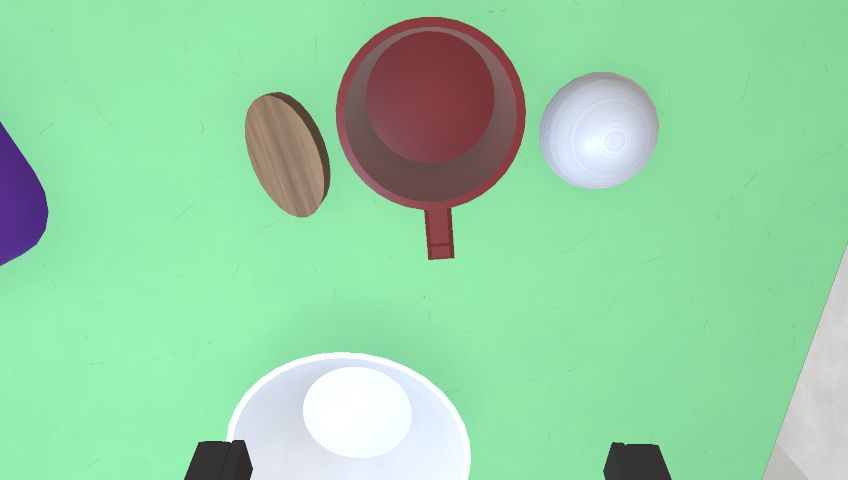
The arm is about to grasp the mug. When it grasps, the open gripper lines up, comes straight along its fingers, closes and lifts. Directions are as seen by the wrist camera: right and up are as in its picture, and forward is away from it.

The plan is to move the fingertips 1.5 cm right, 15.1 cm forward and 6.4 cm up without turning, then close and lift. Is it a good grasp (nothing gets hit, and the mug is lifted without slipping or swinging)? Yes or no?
Yes

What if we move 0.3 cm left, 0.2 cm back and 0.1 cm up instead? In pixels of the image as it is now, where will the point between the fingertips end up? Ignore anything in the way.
[412, 454]

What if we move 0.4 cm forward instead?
[427, 446]

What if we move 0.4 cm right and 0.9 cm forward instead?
[446, 438]

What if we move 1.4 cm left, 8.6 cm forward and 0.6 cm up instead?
[384, 342]

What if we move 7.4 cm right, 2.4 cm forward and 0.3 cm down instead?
[735, 429]

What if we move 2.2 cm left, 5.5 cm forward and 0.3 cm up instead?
[353, 372]

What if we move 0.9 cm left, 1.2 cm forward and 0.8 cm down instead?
[388, 471]
